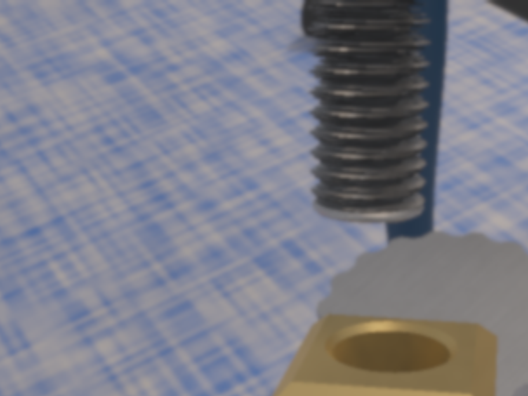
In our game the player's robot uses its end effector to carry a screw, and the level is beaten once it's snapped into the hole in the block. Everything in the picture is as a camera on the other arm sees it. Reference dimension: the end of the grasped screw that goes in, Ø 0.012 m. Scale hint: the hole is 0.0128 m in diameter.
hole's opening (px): (391, 345)

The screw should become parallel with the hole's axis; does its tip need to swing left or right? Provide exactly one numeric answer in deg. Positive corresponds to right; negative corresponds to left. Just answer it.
0
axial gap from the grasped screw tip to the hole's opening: 13.8 mm
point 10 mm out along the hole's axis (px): (393, 255)
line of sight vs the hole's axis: 68°
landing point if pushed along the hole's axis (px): (366, 332)

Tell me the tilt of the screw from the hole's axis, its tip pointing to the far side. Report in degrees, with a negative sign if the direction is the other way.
0
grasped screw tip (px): (367, 209)

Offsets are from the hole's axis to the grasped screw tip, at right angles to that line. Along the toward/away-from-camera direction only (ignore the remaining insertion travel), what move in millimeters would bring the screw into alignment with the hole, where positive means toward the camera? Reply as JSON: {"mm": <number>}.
{"mm": 3.5}

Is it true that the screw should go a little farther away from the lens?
No
